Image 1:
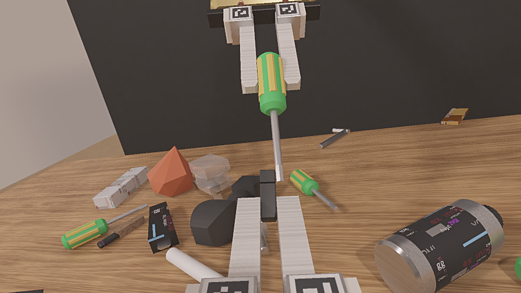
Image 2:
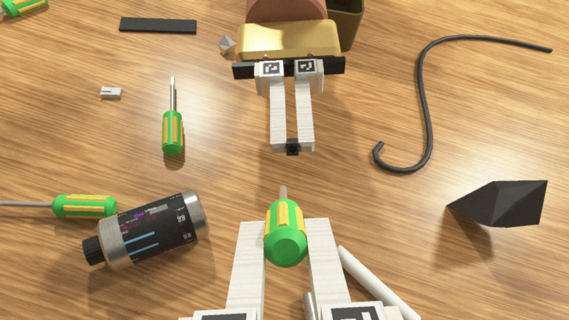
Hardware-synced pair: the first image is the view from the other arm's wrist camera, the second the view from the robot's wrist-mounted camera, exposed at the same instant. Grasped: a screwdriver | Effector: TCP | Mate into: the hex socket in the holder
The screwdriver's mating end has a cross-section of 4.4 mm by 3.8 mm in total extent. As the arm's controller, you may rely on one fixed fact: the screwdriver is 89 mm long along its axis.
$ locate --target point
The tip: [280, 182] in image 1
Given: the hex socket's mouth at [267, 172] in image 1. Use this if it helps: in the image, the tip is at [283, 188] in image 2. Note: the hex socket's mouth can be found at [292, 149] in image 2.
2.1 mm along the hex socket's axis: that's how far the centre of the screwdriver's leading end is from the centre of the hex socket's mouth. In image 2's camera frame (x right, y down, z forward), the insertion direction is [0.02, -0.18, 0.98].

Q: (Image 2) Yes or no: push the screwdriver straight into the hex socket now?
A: No. Tilt the screwdriver's rear end 2.6 deg to the left, pivoting on its tip. Twist it 3.0 deg anticlockwise, as seen from its rear end. Move the screwdriver 5.7 mm to the right and 23.9 mm toward the top of the picture. Then slide it straight in.
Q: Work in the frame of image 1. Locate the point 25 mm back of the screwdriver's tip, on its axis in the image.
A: [276, 142]
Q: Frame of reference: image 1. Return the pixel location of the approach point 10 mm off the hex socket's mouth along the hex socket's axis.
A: [266, 153]
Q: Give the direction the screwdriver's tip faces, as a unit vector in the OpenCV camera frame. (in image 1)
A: [0.07, 0.91, -0.42]
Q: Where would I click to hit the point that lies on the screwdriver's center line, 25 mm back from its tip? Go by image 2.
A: [283, 200]
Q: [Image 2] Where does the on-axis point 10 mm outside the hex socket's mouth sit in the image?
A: [292, 151]
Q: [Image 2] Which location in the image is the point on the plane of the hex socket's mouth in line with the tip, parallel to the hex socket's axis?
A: [283, 187]
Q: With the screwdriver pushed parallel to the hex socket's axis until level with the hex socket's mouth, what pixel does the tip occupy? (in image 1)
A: [280, 185]
